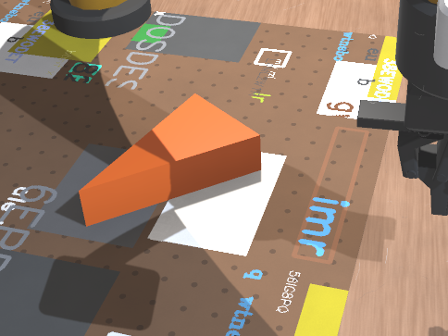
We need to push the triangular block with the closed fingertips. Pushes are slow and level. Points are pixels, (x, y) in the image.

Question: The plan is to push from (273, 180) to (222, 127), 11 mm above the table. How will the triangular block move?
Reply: It slides, and turns counterclockwise by about 50° (seen from above).
